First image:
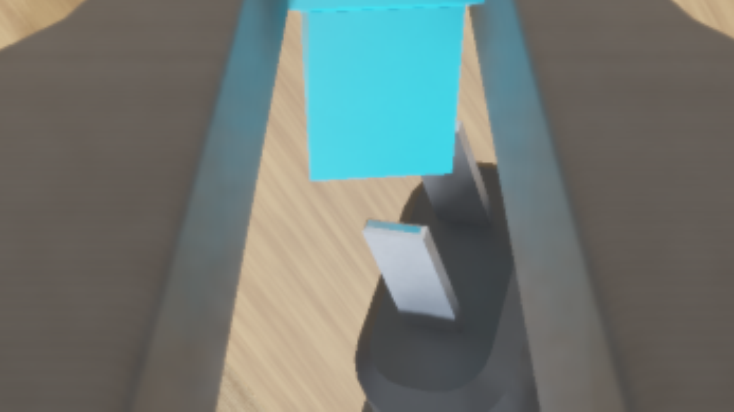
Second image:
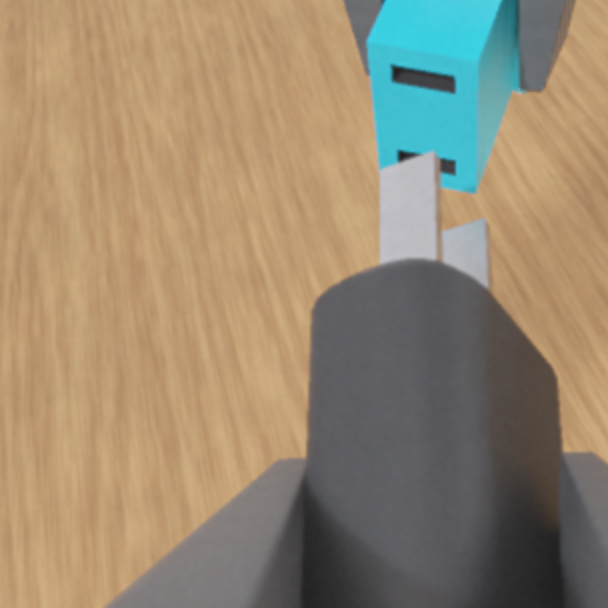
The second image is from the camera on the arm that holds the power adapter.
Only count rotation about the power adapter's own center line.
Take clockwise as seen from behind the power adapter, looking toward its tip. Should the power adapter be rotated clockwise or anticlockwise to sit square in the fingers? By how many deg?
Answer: Clockwise, 26°
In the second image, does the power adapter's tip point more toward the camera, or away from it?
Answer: Away
